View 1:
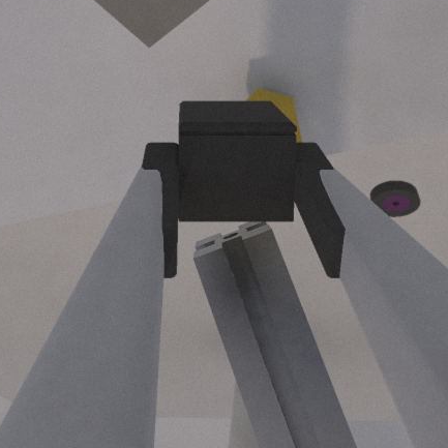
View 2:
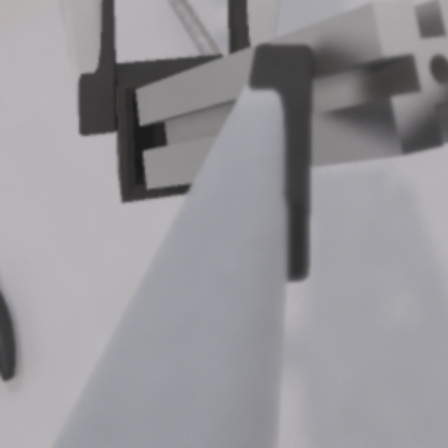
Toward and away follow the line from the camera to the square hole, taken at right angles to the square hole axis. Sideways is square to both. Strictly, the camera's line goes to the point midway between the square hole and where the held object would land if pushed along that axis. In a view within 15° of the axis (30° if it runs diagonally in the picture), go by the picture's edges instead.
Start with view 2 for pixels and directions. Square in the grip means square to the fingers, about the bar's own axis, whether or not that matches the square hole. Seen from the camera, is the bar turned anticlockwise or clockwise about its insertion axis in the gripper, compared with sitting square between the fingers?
Anticlockwise
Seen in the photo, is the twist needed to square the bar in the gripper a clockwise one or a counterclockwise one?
It's a clockwise twist.
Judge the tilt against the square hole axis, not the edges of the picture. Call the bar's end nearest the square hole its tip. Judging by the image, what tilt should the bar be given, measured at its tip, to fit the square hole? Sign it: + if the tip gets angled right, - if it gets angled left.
26°
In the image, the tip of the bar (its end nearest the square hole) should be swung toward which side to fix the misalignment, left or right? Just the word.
right
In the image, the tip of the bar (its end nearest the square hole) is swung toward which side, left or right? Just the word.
left
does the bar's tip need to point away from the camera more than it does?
no
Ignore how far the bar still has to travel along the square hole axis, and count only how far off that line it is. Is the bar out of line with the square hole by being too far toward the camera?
Yes
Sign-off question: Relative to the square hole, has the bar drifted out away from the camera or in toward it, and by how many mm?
In toward the camera, 3 mm
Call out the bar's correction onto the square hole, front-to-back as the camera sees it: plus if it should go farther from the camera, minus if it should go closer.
+3 mm
